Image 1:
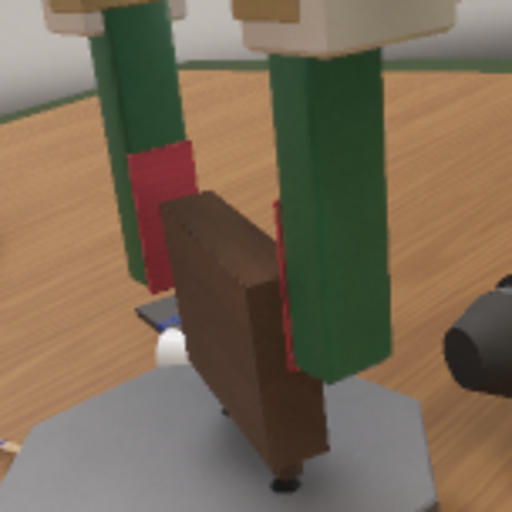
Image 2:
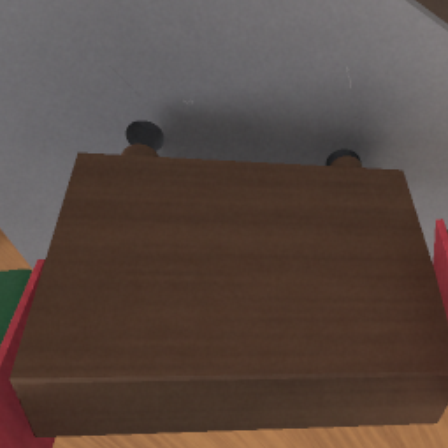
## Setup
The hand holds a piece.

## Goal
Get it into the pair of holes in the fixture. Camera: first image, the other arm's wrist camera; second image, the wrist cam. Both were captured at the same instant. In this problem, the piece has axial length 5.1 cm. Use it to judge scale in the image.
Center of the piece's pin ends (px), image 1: (256, 430)
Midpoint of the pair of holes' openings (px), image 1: (258, 444)
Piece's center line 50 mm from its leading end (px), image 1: (226, 234)
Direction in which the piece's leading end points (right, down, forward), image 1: [0.14, 0.85, 0.51]
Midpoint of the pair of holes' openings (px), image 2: (247, 150)
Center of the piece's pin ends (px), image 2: (246, 162)
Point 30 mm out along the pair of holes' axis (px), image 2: (240, 261)
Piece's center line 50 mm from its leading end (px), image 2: (252, 400)
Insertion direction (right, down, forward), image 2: [-0.07, -0.70, 0.71]
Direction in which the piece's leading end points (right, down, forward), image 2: [-0.12, -0.72, 0.68]
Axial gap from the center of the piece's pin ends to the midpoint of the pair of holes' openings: 4 mm
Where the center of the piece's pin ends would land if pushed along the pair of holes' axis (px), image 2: (247, 150)
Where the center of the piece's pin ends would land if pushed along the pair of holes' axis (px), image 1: (258, 444)
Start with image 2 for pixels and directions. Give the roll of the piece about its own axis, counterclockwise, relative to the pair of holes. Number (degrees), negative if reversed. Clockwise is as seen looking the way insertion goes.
3
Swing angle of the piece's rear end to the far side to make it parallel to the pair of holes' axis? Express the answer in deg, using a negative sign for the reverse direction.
-1
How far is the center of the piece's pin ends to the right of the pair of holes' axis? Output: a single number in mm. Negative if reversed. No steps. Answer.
0
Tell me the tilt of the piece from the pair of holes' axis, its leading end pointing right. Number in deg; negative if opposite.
-3
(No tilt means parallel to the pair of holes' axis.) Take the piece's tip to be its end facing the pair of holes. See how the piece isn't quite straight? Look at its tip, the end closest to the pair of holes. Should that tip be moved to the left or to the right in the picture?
Right
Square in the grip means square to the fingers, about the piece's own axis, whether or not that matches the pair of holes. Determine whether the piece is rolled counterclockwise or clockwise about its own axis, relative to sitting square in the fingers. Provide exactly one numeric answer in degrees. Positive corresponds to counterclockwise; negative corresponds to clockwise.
-13
